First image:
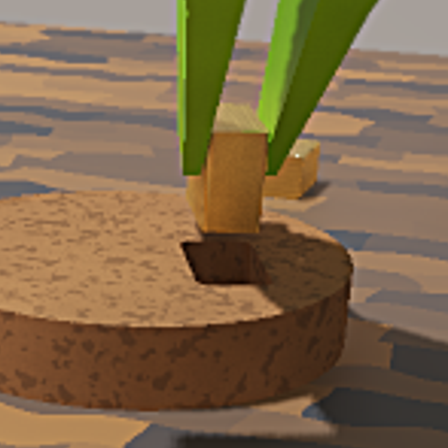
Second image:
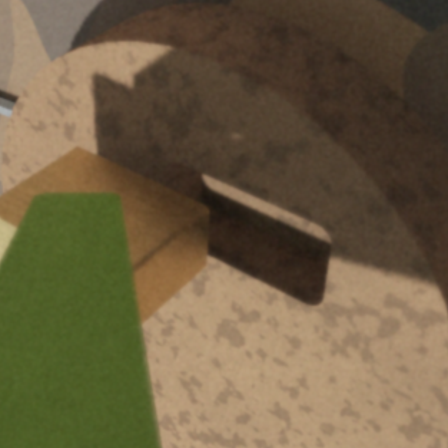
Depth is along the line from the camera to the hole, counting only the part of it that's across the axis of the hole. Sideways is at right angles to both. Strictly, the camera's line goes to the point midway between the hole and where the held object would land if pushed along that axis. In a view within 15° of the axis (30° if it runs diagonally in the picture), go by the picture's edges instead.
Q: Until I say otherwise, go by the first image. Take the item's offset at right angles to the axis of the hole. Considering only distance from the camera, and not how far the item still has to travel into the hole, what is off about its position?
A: It is too far from the camera
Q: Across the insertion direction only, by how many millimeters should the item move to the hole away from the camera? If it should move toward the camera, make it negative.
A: -16.5 mm
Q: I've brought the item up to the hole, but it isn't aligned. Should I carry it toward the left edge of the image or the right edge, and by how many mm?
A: The right edge, 1.5 mm
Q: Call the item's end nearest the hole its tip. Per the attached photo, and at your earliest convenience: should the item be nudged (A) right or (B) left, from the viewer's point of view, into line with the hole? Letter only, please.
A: A
